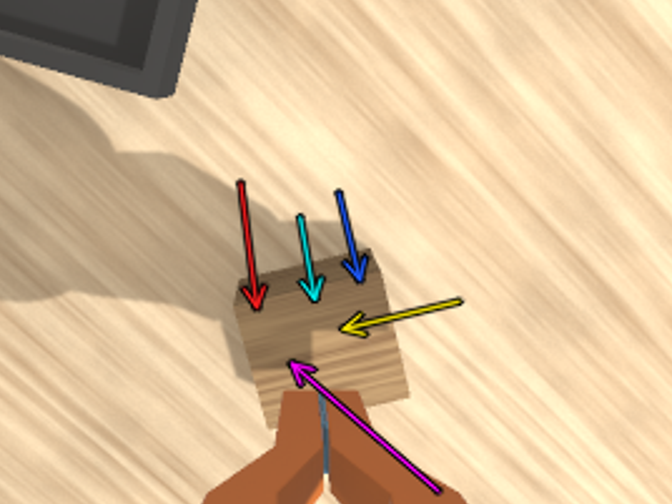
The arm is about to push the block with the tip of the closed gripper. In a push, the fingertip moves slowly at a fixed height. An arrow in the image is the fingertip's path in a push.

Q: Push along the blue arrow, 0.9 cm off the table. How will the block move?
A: It slides, and turns clockwise by about 15° (seen from above).
